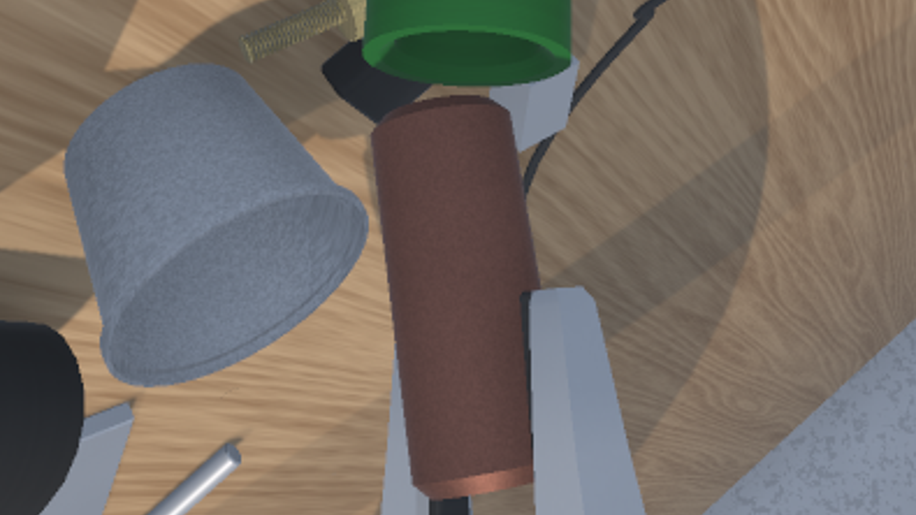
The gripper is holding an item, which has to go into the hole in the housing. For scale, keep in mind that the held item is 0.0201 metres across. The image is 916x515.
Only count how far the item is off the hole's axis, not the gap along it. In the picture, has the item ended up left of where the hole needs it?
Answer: Yes
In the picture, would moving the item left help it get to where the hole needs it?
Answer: No
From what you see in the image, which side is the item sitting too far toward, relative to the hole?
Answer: The left
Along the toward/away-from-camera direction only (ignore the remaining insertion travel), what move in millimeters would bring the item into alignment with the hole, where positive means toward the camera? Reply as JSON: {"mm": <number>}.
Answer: {"mm": 4.4}
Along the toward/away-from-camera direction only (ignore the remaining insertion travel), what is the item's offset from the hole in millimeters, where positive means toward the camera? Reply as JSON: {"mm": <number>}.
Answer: {"mm": -4.4}
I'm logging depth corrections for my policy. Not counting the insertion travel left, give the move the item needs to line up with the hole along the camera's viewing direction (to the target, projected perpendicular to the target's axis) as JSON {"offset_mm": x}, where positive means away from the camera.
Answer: {"offset_mm": -4.4}
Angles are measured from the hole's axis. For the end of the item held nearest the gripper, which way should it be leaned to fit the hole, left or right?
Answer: left
